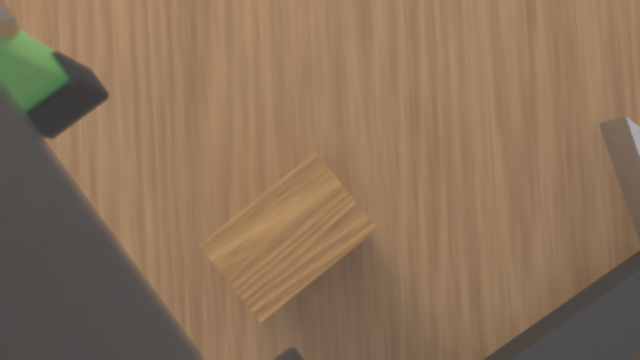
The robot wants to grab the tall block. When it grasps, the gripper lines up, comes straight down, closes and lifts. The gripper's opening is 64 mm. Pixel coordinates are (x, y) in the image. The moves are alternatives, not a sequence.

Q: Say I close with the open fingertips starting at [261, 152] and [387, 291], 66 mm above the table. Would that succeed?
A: Yes.

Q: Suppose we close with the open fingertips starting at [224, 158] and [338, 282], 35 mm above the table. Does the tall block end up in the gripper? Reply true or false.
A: true

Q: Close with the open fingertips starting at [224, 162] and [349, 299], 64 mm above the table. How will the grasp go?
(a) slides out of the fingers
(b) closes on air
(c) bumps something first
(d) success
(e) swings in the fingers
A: d

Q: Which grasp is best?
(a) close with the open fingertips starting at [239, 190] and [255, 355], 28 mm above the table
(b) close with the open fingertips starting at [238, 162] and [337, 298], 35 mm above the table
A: (b)

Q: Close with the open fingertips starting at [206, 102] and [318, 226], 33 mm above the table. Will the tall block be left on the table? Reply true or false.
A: true

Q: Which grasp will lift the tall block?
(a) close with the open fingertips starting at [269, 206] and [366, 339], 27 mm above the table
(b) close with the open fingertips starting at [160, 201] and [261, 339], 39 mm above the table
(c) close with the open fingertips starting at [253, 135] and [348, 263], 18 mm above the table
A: (c)
